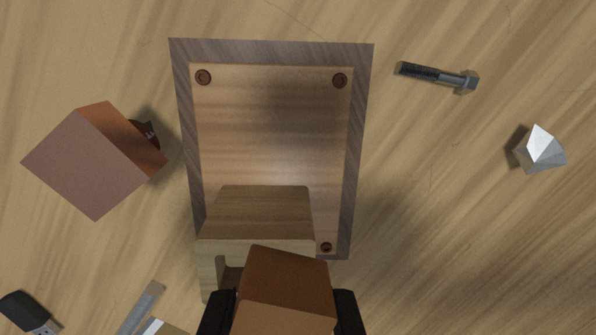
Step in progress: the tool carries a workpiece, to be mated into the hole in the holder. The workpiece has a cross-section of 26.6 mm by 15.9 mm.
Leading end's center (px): [283, 270]
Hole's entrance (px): [256, 274]
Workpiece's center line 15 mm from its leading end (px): [283, 307]
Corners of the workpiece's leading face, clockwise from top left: [251, 242], [328, 261], [313, 294], [240, 278]
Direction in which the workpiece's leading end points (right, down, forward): [-0.03, -0.38, 0.92]
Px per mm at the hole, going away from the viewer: 2.2
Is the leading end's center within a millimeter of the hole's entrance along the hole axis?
Yes
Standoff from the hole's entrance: 0 mm
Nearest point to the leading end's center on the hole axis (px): [256, 274]
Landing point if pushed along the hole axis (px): [283, 269]
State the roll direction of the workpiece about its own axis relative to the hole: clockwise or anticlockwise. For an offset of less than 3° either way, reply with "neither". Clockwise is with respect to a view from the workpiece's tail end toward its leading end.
Clockwise
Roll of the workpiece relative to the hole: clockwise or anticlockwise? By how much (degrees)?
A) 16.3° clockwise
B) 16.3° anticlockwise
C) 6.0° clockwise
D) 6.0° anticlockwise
A
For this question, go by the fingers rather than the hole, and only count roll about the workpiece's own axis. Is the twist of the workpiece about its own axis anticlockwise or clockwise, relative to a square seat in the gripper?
Clockwise
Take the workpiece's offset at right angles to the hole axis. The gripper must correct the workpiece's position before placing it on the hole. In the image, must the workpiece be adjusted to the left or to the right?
To the left
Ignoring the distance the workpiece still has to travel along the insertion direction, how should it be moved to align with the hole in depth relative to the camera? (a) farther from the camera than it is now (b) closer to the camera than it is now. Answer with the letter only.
a
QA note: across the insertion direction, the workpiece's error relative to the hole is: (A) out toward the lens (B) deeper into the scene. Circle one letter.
A
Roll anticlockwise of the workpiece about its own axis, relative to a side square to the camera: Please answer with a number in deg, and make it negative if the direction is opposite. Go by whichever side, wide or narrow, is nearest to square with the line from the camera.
-15.6
